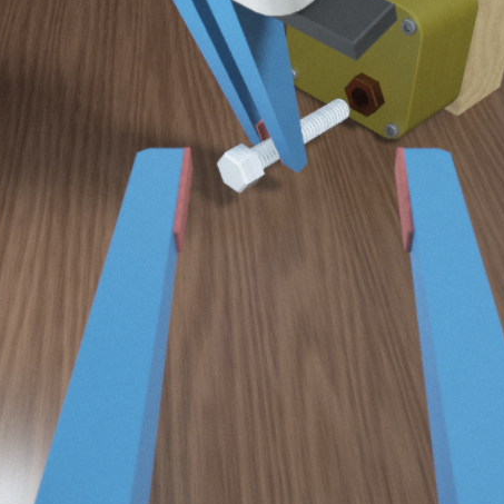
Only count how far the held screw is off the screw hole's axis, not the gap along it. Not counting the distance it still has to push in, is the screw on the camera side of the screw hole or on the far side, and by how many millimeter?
On the camera side, 1.5 mm.
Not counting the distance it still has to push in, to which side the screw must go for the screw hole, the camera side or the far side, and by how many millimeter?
To the far side, 1.5 mm.
